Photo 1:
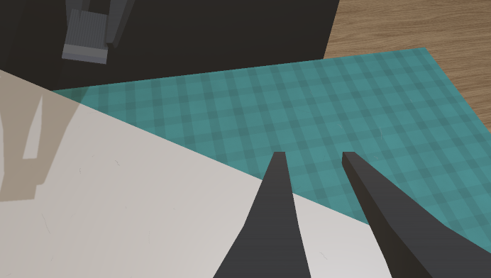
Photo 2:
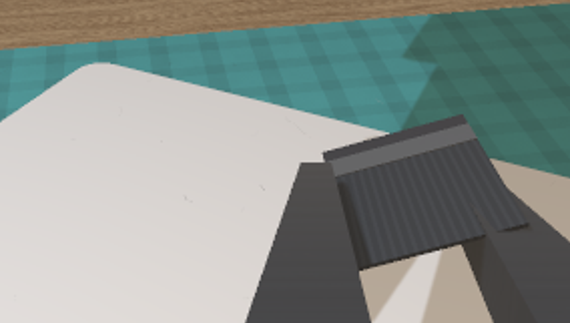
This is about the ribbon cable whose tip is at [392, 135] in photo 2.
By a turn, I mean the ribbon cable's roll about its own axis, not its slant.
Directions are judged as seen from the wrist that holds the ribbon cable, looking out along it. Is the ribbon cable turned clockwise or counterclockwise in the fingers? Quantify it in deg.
Counterclockwise, 17°
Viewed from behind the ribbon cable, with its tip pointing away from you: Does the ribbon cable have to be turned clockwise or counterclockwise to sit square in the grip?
Clockwise
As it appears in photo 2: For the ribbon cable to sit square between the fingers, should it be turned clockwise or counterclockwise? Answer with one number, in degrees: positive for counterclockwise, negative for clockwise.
-17
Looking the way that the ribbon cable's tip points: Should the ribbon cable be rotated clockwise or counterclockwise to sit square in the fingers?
Clockwise
